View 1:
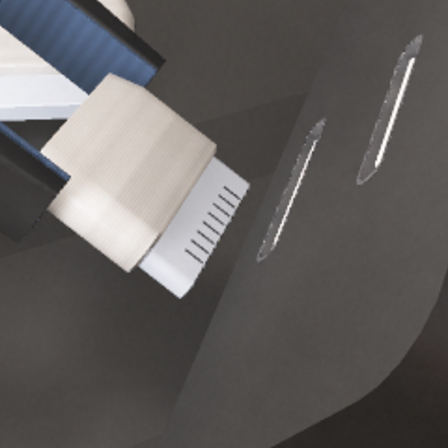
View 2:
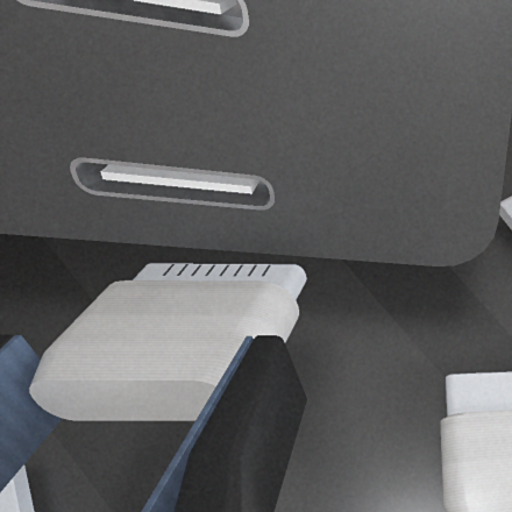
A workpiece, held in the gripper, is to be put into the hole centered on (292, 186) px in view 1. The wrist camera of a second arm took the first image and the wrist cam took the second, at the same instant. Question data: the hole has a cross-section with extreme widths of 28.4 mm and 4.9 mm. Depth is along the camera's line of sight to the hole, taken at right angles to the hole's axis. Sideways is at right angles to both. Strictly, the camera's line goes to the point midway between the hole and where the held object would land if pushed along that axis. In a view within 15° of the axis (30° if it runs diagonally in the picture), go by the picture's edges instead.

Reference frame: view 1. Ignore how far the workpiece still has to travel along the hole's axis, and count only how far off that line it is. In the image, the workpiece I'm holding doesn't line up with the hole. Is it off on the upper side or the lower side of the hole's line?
lower
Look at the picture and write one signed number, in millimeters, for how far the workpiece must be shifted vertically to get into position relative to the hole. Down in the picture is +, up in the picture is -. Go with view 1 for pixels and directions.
-13.7 mm
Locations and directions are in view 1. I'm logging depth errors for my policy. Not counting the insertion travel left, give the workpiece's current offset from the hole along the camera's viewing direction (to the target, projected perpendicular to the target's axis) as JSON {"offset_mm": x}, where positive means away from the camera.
{"offset_mm": 7.6}
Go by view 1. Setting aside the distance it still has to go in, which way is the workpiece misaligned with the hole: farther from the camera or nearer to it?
Farther
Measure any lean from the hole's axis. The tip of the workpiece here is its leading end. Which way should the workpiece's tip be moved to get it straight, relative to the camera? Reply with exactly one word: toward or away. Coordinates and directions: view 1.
away
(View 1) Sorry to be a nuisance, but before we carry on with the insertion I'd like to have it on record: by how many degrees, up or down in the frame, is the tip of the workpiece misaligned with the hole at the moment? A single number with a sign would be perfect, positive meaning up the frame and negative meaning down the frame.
-4°
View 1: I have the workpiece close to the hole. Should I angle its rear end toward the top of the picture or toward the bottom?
Bottom
